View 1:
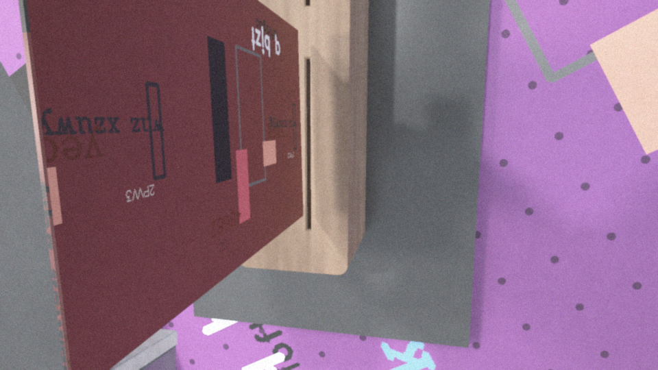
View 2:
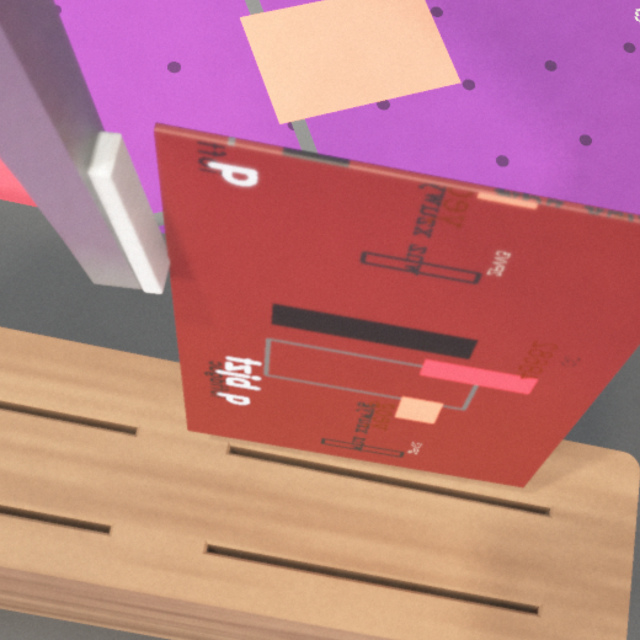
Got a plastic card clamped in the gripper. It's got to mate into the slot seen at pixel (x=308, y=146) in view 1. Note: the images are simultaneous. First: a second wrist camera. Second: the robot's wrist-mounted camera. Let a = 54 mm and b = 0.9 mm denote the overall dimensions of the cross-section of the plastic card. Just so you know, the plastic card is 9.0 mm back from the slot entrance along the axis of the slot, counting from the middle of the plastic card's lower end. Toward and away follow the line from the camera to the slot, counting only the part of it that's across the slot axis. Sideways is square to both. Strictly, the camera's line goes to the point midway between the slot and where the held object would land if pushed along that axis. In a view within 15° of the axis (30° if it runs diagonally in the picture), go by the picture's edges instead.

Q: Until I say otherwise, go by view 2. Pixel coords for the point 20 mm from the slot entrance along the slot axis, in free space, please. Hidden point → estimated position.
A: [409, 443]
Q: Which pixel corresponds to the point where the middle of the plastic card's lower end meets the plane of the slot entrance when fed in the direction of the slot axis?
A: [352, 473]
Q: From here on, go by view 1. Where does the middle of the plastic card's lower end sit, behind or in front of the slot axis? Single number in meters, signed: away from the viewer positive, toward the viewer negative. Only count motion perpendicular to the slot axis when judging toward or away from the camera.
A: -0.001
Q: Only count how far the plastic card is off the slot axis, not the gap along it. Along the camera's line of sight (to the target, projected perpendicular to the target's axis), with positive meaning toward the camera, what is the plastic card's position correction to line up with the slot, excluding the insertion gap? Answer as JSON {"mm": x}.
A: {"mm": -1}
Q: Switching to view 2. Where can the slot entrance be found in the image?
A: [391, 480]
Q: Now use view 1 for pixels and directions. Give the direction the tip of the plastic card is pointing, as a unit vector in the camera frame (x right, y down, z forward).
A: [0.22, -0.15, 0.97]
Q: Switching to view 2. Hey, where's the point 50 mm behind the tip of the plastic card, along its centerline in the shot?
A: [397, 333]
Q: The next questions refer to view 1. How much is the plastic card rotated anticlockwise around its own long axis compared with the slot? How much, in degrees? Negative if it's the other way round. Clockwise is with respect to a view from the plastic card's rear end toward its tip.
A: 1
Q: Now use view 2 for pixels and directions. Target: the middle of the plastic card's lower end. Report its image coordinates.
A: [357, 457]
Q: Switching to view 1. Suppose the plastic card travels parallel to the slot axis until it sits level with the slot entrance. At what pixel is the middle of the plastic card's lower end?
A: [307, 125]
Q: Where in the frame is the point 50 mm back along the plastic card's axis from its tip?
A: [219, 128]
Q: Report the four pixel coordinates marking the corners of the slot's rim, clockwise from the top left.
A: [305, 61], [309, 61], [310, 226], [306, 226]
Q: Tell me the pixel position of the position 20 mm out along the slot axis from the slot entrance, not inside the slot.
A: [288, 151]
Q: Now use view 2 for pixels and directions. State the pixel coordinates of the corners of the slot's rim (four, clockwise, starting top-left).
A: [236, 445], [545, 506], [544, 513], [235, 453]
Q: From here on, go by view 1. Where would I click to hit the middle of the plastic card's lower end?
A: [299, 125]
